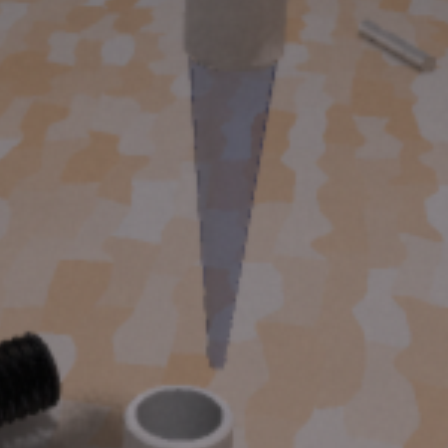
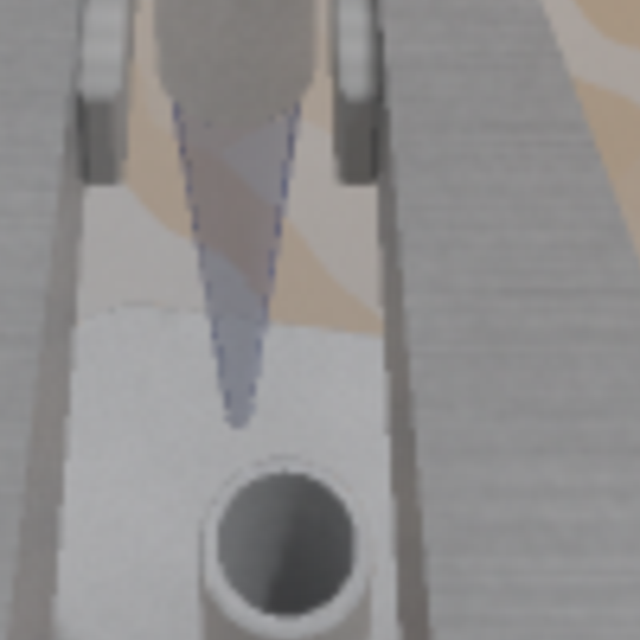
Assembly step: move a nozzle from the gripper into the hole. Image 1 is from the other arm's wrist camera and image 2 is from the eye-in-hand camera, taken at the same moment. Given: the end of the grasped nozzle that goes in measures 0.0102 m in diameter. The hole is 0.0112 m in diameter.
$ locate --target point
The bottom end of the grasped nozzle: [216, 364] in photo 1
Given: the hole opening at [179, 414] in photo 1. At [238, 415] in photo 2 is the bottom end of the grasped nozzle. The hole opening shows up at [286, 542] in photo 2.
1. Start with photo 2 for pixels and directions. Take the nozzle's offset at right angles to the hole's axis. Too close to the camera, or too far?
Too far.
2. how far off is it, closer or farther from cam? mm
farther, 9.1 mm
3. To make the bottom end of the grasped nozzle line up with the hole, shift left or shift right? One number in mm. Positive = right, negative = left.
3.9
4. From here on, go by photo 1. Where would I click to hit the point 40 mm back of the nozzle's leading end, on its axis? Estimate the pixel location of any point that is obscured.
[231, 78]
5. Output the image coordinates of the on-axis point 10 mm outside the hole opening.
[181, 348]
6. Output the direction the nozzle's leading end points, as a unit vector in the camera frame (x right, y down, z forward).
[-0.04, 0.85, 0.52]
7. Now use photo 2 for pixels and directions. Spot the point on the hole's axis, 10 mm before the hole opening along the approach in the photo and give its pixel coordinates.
[287, 469]
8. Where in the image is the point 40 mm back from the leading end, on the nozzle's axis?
[236, 92]
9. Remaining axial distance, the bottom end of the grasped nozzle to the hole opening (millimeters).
1.9 mm
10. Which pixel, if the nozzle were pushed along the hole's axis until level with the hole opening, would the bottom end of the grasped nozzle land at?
[238, 428]
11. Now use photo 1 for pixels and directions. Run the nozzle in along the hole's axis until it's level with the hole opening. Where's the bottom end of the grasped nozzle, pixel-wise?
[215, 376]
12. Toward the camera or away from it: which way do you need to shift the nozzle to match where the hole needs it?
Toward
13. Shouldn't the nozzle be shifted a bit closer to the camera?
Yes
